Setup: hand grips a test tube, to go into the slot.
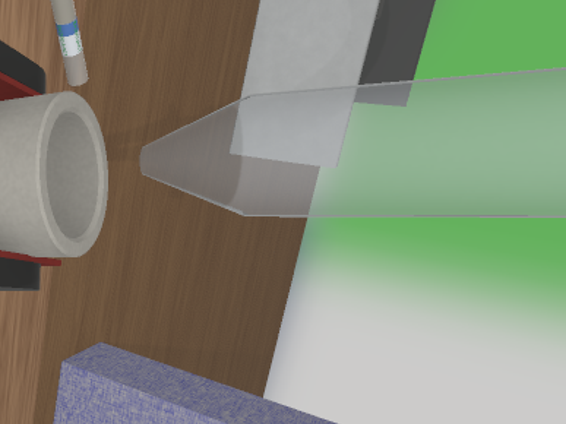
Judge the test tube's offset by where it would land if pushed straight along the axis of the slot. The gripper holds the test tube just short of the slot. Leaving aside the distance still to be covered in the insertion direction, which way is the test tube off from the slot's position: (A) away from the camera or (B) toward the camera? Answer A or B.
B

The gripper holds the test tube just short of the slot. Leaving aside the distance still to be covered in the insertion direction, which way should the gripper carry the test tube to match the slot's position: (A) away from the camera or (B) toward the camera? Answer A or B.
A

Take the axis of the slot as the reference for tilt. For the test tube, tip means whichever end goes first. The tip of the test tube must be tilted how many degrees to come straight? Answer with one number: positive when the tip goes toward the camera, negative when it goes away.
-2°

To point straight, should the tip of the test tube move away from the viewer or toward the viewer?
away

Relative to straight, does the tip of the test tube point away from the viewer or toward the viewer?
toward

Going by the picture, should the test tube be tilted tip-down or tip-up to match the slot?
tip-down

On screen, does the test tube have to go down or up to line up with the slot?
Down

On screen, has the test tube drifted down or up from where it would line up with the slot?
Up

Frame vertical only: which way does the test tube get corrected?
Toward the bottom
